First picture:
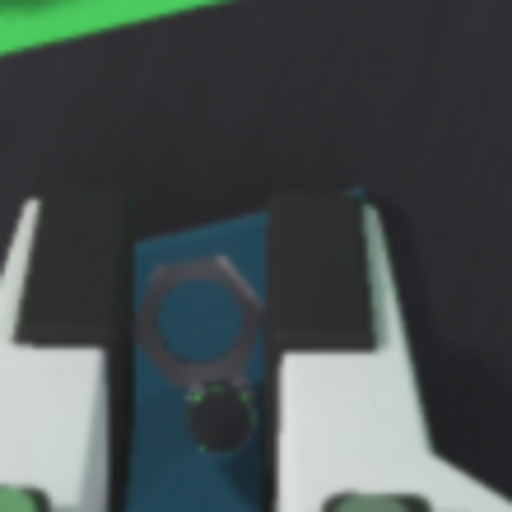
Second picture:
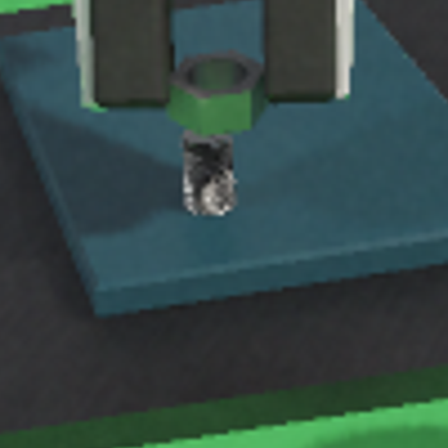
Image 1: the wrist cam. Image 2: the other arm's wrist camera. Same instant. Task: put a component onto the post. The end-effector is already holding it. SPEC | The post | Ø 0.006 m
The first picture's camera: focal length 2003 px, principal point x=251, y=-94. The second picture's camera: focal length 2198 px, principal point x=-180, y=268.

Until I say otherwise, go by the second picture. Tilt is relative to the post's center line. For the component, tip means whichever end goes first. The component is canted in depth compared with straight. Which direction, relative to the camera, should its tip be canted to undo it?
Toward the camera
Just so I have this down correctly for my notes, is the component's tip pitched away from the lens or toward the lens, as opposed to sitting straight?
Away
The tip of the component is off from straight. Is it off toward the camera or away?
away
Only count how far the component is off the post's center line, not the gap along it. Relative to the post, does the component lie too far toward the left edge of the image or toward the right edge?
It lies too far toward the right edge.
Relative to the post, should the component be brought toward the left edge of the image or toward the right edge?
It should be brought toward the left edge.
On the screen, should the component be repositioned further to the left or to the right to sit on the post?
It should be repositioned further to the left.
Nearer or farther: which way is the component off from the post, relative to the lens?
Nearer
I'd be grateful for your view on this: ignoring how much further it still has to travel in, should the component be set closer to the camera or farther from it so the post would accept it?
farther
